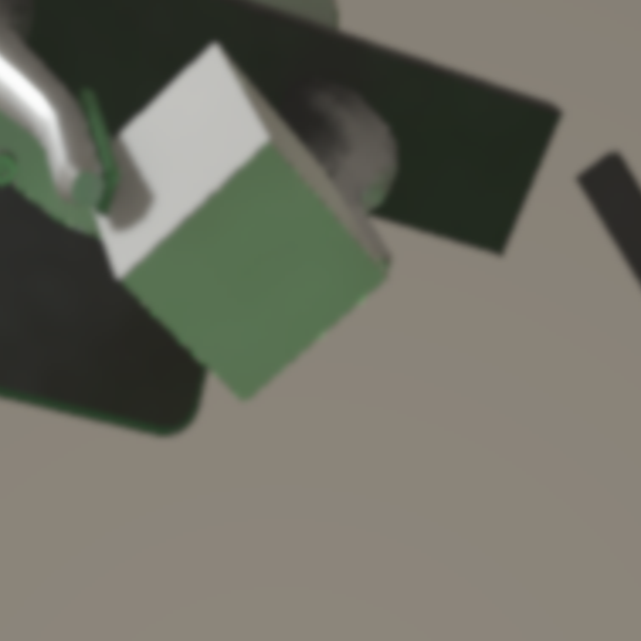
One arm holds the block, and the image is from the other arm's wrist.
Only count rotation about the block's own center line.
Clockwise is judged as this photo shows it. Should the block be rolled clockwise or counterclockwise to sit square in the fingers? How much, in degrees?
30° counterclockwise
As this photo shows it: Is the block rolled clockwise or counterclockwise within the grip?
clockwise
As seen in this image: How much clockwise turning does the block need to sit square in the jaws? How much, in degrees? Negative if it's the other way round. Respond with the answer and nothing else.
-30
